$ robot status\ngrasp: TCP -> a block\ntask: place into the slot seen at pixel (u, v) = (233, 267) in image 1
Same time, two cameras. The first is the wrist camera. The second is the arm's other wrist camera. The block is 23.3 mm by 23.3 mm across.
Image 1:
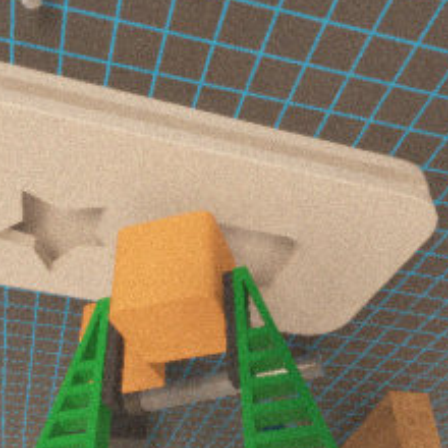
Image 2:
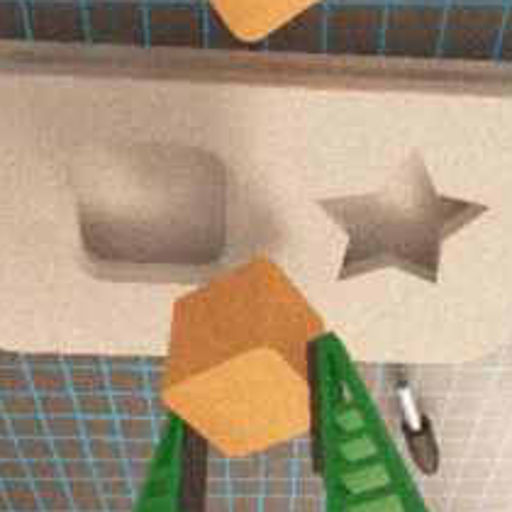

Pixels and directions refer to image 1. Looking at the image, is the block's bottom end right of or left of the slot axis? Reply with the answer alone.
Left

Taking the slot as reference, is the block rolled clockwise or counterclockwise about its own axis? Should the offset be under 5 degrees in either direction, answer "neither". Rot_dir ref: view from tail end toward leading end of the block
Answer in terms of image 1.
Counterclockwise

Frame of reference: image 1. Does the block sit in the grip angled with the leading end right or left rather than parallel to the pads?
Right

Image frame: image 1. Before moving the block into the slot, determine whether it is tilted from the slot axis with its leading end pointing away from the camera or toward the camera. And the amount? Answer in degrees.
0 degrees

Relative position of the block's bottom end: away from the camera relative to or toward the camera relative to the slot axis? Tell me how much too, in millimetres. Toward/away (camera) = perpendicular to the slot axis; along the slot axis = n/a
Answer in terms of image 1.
20.8 mm toward

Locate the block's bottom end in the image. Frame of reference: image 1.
(178, 249)

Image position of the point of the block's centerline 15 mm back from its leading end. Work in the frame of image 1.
(177, 302)

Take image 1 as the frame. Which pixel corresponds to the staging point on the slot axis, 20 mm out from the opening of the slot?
(236, 330)

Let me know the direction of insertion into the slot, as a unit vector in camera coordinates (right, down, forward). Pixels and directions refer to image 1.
[0.01, -0.79, 0.61]

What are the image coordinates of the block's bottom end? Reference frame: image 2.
(250, 316)

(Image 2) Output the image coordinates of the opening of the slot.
(149, 218)

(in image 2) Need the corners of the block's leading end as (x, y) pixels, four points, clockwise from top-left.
(166, 304), (267, 252), (330, 328), (235, 371)

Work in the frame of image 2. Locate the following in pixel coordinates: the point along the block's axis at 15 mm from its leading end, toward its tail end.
(249, 373)

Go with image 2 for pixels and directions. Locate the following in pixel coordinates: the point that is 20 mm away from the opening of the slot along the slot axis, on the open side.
(136, 288)

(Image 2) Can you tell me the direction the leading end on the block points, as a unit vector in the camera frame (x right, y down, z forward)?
[-0.01, -0.72, 0.70]

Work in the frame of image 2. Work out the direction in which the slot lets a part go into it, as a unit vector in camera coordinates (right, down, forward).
[-0.01, -0.72, 0.70]

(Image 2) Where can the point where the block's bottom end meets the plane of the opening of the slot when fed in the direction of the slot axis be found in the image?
(250, 282)

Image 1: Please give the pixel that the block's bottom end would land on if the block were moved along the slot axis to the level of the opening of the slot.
(179, 218)
